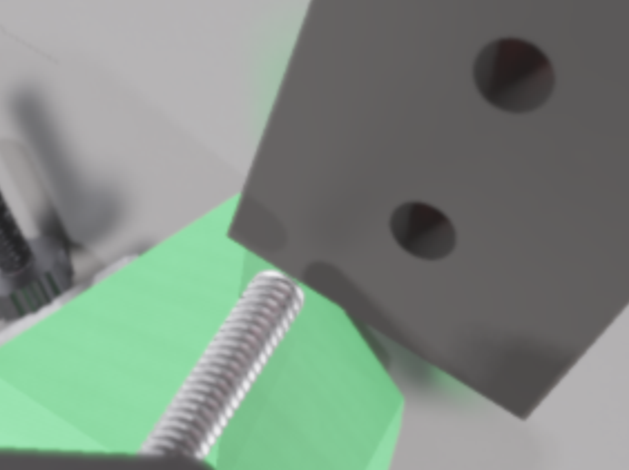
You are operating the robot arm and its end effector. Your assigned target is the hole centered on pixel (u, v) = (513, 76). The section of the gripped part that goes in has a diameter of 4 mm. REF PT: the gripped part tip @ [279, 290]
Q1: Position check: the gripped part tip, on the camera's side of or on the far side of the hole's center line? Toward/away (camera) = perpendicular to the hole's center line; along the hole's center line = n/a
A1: far side
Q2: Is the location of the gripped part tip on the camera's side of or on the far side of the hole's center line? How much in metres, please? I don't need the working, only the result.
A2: far side, 0.0214 m
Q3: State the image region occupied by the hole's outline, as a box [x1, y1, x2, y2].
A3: [472, 37, 554, 113]
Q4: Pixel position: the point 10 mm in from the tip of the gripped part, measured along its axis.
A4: [210, 395]
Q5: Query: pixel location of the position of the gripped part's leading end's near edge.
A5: [290, 275]
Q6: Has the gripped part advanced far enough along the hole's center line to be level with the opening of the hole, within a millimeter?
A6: no
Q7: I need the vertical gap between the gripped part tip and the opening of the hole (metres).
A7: 0.0032 m
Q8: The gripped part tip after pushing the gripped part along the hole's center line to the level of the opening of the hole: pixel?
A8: [303, 260]
